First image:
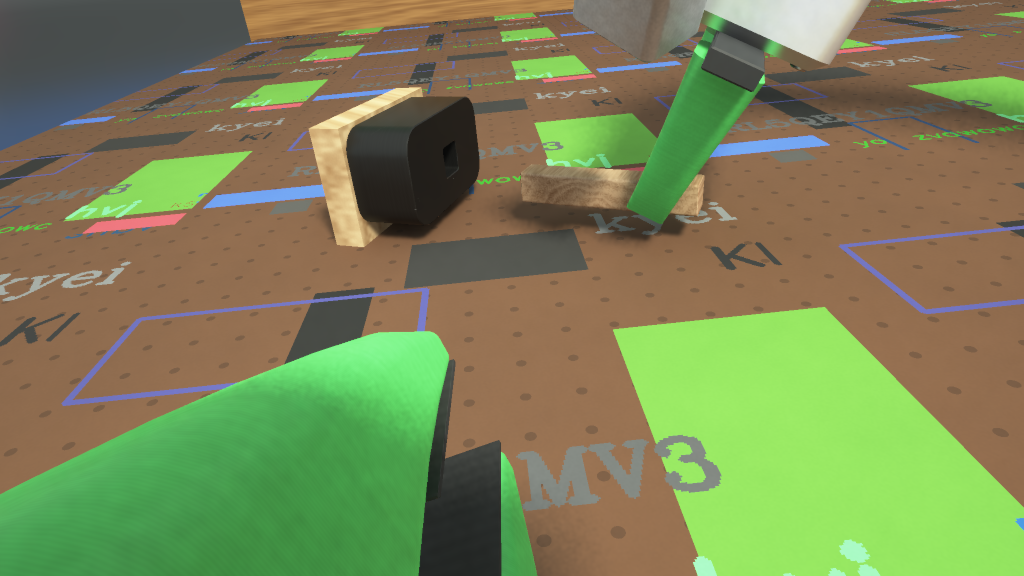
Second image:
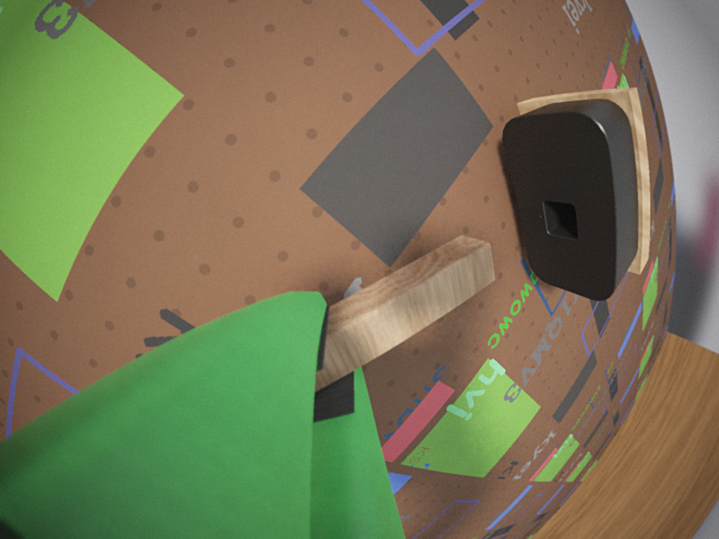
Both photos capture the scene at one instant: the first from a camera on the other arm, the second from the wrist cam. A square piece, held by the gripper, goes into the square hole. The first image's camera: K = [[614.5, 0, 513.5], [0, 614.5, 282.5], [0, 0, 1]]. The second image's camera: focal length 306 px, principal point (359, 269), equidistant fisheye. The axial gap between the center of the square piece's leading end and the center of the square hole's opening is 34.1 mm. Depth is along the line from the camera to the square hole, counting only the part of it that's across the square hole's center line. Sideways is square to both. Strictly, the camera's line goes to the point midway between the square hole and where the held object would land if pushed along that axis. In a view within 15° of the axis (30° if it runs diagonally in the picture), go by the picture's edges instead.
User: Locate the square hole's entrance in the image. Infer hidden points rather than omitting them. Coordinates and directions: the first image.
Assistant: (451, 159)
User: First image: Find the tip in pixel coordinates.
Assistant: (527, 182)
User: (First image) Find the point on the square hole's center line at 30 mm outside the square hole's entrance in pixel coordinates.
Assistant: (518, 161)
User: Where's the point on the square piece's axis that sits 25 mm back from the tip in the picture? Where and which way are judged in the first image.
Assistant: (586, 187)
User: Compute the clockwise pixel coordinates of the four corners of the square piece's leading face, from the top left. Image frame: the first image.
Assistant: (519, 173), (531, 163), (533, 191), (522, 202)
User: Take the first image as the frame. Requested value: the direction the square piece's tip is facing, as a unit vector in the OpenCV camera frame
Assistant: [-0.91, -0.13, 0.39]
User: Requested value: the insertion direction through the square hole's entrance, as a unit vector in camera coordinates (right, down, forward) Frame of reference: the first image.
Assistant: [-0.94, -0.09, 0.32]
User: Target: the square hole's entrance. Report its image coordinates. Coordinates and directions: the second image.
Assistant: (560, 220)
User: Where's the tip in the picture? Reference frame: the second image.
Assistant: (477, 257)
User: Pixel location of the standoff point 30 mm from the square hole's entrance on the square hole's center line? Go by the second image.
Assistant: (509, 266)
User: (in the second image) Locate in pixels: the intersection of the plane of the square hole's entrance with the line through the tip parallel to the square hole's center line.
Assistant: (540, 208)
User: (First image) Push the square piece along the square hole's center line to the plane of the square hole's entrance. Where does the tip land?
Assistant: (450, 179)
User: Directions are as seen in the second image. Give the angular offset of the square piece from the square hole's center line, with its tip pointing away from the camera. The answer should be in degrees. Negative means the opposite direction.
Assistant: 3
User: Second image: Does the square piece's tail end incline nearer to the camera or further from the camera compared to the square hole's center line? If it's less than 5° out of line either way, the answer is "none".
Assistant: none
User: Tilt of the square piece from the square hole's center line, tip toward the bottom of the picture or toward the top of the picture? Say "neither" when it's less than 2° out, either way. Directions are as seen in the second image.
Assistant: down
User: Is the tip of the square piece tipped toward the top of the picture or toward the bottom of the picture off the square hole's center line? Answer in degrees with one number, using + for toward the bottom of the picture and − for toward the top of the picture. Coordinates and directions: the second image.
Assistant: 4
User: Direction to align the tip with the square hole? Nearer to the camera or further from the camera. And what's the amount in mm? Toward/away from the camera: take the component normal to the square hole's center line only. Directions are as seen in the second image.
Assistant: 3.9 mm nearer
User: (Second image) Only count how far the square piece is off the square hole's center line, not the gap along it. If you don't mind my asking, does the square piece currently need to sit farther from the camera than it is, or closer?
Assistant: closer
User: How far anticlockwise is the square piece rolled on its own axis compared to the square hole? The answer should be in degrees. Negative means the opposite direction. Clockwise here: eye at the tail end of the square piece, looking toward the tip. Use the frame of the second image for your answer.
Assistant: -1
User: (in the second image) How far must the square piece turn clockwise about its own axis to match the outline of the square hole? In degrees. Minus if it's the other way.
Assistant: -1
